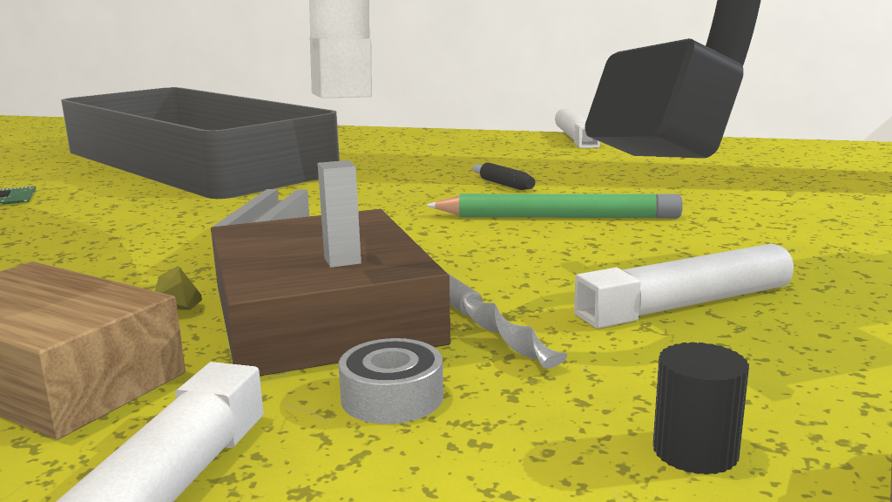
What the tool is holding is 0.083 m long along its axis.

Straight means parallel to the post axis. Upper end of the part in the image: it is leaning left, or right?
right
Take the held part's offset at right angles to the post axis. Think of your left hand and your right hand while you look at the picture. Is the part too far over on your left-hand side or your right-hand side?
It's too far over on the right-hand side.
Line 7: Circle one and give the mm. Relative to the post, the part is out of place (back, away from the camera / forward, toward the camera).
Forward, toward the camera, 12 mm
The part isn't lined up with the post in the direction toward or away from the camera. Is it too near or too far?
Too near
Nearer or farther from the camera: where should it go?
farther
